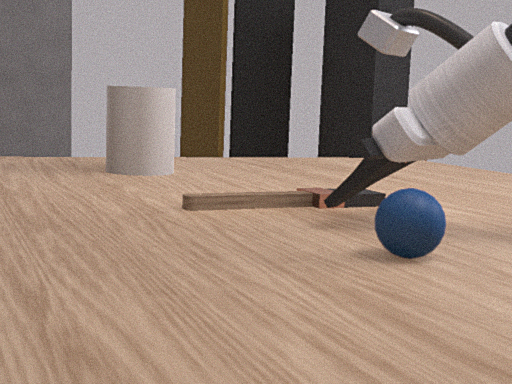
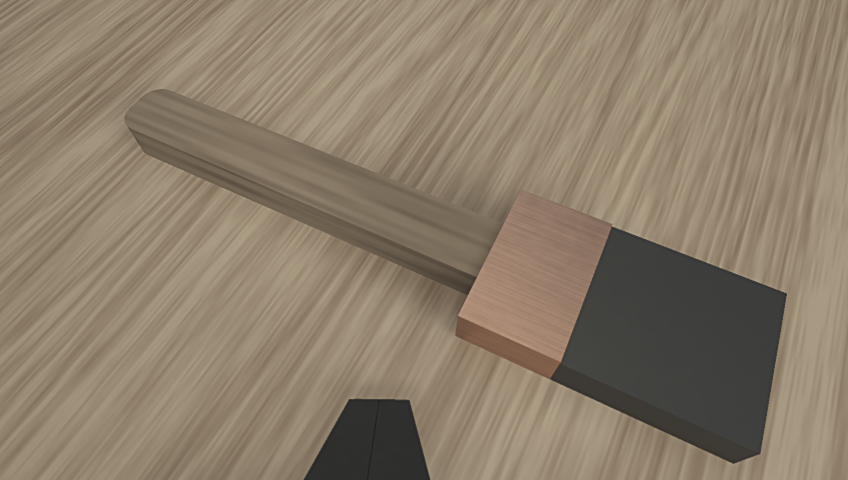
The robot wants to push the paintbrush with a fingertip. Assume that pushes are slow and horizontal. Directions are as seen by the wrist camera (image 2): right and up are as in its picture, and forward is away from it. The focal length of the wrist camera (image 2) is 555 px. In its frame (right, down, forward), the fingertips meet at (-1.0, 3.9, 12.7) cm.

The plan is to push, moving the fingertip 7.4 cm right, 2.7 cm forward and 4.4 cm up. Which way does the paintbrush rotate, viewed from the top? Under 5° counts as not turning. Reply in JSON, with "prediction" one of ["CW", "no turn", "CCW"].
{"prediction": "CCW"}
